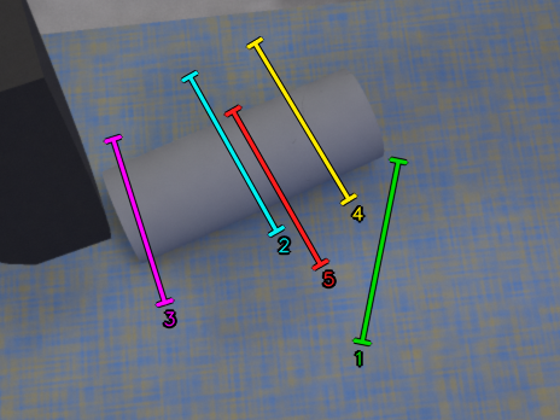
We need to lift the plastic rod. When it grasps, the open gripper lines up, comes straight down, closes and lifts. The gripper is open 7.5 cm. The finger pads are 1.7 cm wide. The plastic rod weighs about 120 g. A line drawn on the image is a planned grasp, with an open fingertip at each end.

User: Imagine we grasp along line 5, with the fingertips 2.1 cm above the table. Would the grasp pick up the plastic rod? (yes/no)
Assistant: yes
